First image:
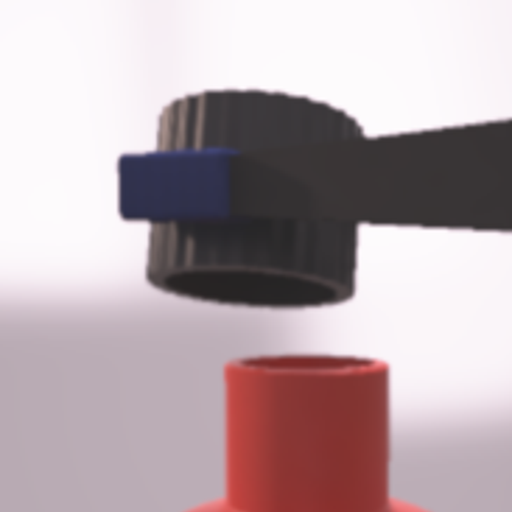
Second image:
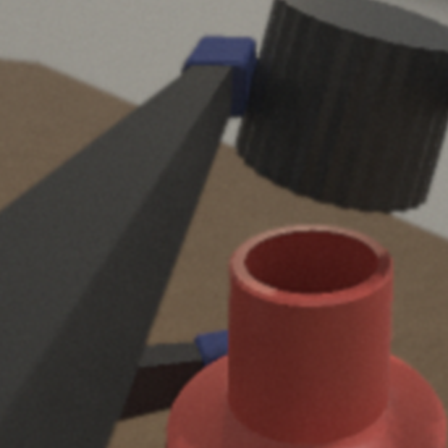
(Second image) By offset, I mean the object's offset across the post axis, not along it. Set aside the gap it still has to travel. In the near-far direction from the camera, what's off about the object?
It's too far from the camera.
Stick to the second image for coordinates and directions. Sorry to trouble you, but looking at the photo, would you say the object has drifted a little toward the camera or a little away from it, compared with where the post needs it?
away
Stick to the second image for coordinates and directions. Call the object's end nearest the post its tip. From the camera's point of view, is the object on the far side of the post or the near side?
The far side
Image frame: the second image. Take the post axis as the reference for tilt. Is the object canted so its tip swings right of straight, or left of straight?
Left
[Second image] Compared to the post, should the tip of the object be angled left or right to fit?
Right.
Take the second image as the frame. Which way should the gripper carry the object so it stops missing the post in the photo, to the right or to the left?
It should carry it to the left.
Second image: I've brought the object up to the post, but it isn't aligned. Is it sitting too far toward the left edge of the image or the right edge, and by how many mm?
The right edge, 2.6 mm
